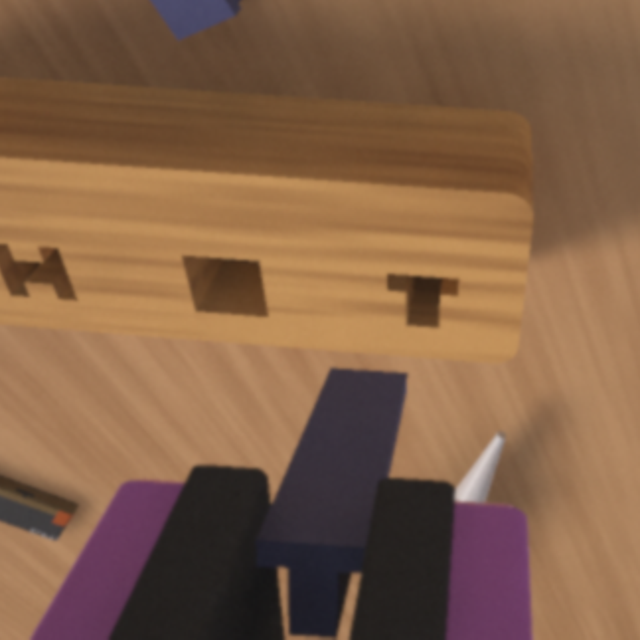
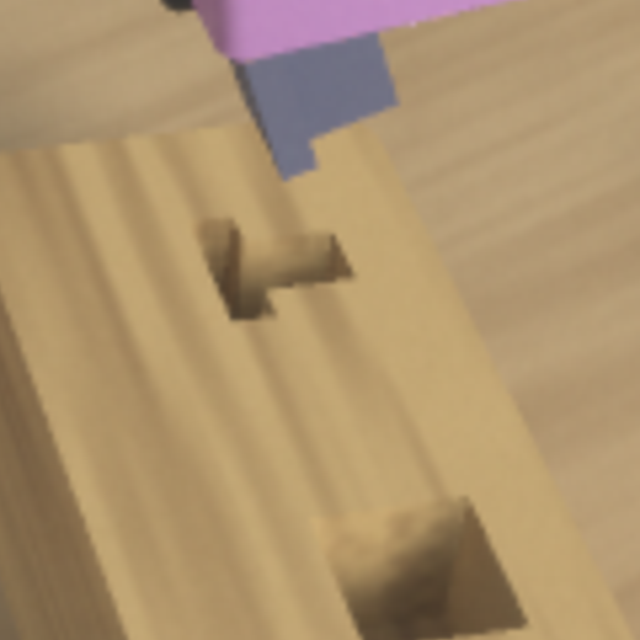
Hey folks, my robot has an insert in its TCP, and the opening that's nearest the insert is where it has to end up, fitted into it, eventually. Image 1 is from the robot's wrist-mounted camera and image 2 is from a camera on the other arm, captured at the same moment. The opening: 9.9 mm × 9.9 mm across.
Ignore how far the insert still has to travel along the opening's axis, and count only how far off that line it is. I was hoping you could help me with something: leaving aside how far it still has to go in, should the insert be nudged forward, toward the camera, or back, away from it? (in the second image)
back
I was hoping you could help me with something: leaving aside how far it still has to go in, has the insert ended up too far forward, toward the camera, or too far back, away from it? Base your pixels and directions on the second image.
forward
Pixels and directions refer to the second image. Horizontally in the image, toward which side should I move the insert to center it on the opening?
The left.
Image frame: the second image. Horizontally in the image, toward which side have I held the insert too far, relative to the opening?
The right.
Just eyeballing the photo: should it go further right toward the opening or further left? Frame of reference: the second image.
It should go further left.
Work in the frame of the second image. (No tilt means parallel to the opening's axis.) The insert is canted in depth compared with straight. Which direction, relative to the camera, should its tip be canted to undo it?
Toward the camera
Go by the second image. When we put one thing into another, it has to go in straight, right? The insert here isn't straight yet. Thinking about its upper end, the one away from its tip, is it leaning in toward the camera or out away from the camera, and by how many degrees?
In toward the camera, 8 degrees.
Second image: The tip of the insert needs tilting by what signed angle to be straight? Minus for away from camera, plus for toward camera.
+8°
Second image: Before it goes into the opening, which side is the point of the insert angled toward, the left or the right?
It's angled toward the right.
